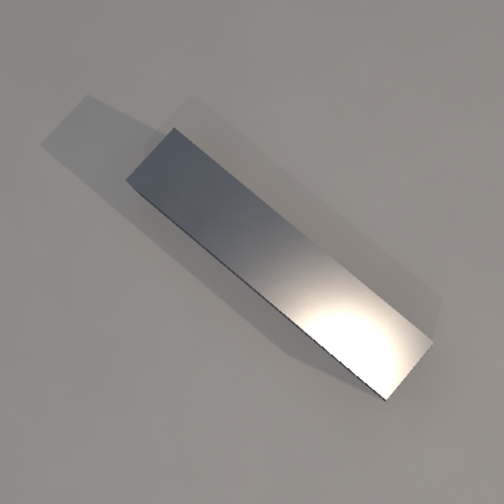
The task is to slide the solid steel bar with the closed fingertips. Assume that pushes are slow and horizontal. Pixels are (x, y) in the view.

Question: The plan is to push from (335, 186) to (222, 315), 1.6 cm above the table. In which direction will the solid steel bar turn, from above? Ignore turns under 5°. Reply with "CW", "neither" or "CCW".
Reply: CCW
